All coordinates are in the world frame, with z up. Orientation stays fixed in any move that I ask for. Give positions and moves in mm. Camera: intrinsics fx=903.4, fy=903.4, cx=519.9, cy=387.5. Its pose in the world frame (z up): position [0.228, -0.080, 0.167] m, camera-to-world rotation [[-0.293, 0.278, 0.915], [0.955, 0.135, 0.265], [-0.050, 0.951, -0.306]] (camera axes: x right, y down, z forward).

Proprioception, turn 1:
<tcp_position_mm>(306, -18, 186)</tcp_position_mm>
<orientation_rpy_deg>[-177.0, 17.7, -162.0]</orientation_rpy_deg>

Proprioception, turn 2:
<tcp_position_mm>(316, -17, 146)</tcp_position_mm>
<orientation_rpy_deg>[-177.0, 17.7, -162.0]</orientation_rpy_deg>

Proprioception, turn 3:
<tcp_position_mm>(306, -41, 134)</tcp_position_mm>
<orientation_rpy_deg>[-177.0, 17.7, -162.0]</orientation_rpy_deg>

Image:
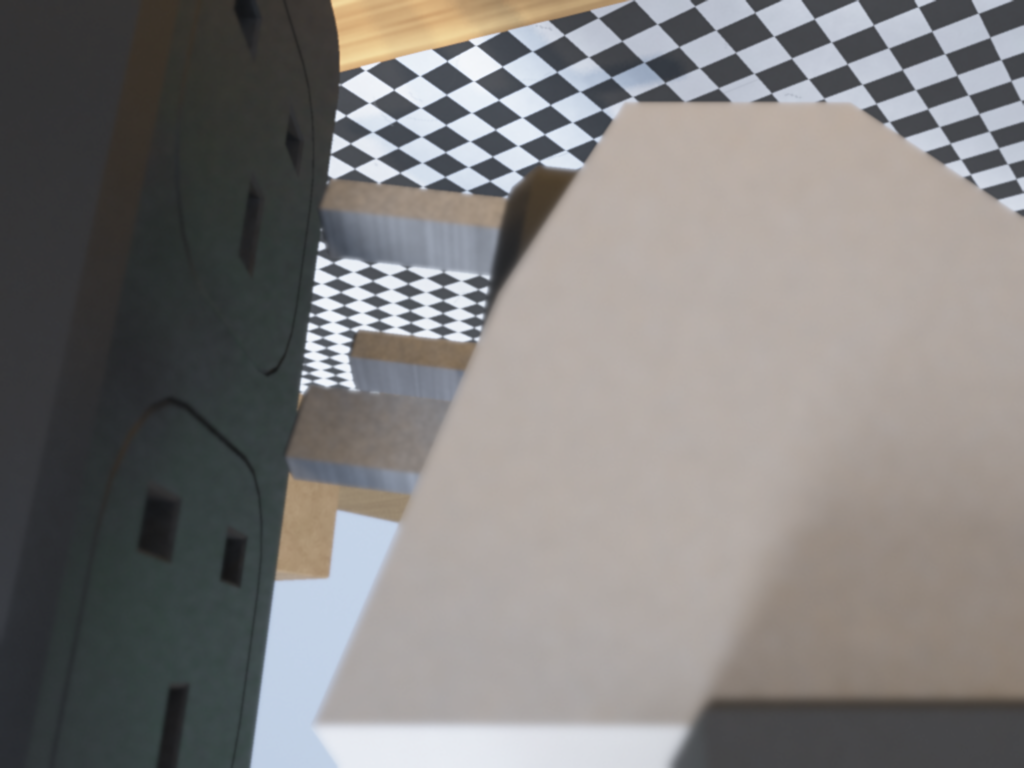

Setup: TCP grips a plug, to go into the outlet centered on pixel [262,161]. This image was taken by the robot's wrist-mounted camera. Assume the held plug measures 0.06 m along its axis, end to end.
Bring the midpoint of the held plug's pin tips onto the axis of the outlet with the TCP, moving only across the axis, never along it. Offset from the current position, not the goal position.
(0, 0, -22)

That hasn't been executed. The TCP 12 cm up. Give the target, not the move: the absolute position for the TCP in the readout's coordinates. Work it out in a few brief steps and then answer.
Now at (306, -41, 134)
Move by (0, 0, 120)
x: 306 + 0 = 306
y: -41 + 0 = -41
z: 134 + 120 = 254
Answer: (306, -41, 254)
